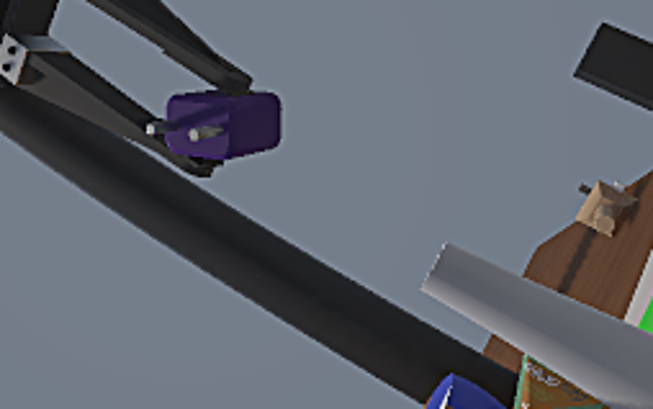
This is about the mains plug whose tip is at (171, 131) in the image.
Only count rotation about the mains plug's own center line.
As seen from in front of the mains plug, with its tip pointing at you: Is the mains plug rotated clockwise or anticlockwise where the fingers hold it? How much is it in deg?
anticlockwise, 23 degrees
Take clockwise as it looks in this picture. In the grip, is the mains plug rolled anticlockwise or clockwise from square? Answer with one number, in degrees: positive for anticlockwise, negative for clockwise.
23
